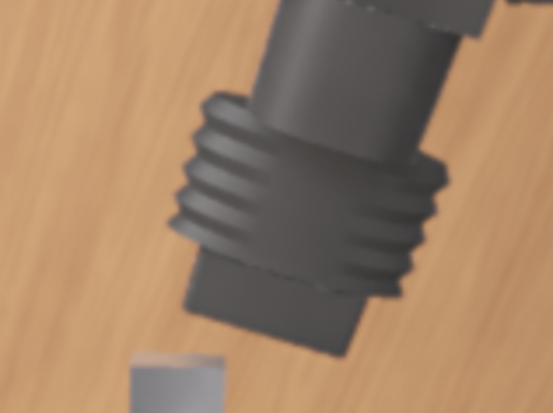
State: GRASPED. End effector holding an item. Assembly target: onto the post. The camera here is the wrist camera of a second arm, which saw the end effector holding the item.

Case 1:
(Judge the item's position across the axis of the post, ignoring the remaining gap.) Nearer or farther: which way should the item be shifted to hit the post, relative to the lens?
Nearer
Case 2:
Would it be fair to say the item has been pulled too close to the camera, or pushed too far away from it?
pushed
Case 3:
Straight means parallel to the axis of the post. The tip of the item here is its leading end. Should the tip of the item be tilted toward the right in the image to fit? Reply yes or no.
yes
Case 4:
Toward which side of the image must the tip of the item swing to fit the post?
Right
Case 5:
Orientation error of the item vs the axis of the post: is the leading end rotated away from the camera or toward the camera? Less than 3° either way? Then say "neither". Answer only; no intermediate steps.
neither
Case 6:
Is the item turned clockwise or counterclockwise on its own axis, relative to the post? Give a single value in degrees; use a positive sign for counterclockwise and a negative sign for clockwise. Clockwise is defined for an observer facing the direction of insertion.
-2
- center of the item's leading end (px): x=264, y=316
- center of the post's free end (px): x=178, y=360
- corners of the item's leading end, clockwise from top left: x=190, y=274, x=342, y=320, x=345, y=362, x=179, y=311
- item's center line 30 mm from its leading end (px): x=343, y=90
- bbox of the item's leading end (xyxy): [179, 274, 345, 362]
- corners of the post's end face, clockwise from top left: x=133, y=351, x=226, y=355, x=224, y=368, x=129, y=365
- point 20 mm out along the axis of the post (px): x=179, y=206
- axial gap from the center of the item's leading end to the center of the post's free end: 3.2 mm
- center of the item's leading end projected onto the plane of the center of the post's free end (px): x=263, y=339
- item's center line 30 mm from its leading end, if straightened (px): x=277, y=79
